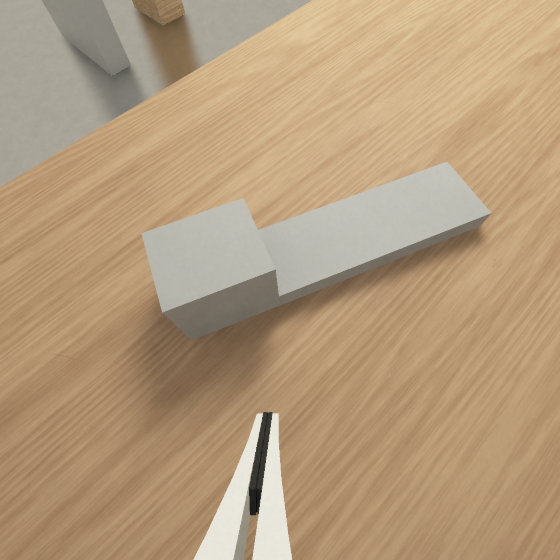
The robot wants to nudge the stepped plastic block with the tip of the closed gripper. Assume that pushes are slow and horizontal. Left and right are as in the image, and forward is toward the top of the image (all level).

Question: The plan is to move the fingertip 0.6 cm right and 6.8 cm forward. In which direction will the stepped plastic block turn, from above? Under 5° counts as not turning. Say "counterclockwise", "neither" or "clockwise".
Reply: neither

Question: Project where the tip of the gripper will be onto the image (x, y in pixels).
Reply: (284, 254)

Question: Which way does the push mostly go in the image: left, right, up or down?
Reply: up

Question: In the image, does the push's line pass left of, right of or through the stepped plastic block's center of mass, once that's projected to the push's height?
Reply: Through it

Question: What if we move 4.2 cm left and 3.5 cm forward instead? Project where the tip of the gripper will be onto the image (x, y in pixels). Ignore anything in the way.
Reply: (165, 328)
